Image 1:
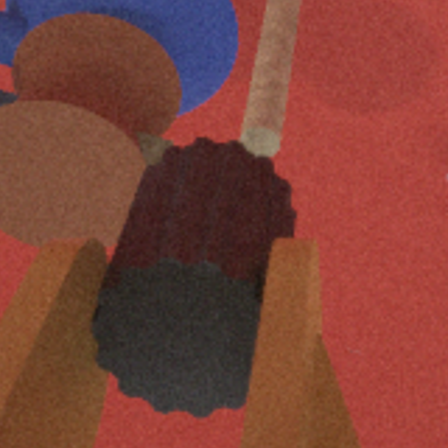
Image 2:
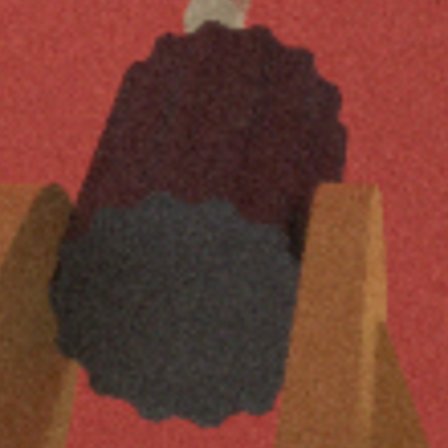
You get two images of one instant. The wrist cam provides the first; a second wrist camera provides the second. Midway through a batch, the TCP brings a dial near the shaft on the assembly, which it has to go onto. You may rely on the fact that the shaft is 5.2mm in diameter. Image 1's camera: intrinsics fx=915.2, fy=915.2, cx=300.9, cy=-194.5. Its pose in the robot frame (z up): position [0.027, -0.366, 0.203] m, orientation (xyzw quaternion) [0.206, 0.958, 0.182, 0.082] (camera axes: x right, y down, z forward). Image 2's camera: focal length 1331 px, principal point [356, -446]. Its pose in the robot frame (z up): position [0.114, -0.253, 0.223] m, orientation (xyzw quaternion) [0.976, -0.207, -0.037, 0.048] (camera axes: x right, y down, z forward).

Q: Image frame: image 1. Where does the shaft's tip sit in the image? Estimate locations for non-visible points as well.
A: [259, 142]
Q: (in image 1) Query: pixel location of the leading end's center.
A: [215, 207]
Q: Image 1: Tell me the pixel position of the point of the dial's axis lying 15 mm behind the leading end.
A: [191, 310]
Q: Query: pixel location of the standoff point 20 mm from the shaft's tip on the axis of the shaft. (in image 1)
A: [236, 277]
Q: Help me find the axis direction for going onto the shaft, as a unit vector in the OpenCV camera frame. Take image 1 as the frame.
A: [0.08, -0.38, 0.92]
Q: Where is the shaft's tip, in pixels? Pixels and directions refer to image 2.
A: [213, 22]
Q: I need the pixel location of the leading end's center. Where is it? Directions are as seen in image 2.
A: [230, 123]
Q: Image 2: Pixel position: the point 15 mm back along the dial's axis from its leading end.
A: [195, 271]
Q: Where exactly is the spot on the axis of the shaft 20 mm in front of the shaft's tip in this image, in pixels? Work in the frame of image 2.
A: [169, 148]
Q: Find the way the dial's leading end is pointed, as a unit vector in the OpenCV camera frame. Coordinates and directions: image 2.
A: [0.07, -0.25, 0.97]
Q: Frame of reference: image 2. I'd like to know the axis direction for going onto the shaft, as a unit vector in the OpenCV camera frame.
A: [0.05, -0.11, 0.99]
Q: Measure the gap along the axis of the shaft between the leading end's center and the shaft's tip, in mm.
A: 13 mm
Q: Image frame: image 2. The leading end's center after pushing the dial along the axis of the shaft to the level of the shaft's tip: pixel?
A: [251, 46]
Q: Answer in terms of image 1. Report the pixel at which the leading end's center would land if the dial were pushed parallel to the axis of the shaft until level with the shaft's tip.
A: [232, 128]
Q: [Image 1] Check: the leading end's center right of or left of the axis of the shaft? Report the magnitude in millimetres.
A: Left, 4 mm
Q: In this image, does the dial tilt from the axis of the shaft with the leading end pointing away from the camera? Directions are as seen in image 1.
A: Yes
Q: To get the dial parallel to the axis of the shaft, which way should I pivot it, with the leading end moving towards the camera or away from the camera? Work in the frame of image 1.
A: Towards
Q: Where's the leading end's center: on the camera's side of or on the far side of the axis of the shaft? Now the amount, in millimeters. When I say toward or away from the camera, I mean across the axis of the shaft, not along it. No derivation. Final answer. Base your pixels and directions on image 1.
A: Camera's side, 1 mm
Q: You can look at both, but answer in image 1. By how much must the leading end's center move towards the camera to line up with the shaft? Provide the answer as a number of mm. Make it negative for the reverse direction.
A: -1
